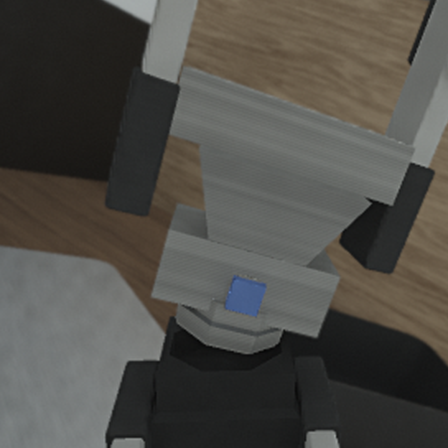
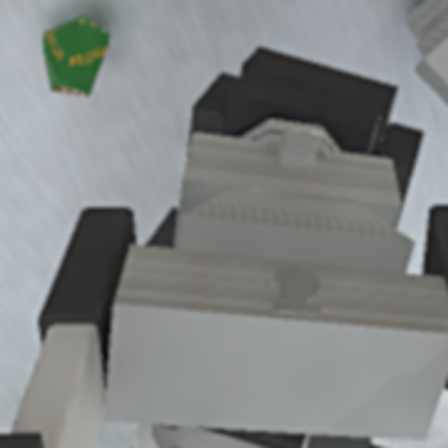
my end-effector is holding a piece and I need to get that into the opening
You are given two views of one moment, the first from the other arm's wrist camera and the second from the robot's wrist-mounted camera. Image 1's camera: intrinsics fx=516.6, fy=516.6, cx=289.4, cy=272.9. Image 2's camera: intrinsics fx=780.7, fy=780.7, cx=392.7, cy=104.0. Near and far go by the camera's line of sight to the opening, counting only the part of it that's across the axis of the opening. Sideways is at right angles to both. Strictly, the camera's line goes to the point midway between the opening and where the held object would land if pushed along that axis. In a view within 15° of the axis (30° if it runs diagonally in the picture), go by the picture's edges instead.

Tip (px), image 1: (226, 325)
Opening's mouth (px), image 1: (226, 342)
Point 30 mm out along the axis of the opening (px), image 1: (226, 223)
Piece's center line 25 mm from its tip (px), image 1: (256, 231)
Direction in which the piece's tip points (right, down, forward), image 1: [-0.32, 0.90, 0.31]
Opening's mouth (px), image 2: (288, 174)
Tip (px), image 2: (285, 173)
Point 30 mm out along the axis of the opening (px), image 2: (240, 255)
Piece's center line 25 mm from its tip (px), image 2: (284, 250)
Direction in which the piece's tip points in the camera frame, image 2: [-0.12, -0.47, 0.88]
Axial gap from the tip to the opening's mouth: 0.36 cm
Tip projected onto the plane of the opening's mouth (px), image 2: (290, 165)
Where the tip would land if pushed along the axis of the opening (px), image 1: (226, 338)
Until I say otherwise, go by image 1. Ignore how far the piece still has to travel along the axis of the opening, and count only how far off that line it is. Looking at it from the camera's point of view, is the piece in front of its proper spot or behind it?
behind
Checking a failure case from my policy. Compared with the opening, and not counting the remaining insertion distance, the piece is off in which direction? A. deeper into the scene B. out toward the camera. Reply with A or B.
A
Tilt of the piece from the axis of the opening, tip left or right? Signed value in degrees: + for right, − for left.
-16
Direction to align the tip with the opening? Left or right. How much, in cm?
0.00 cm
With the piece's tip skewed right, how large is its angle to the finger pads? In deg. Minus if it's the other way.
0
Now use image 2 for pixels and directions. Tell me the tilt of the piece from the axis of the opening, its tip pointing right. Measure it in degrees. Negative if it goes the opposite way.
-16
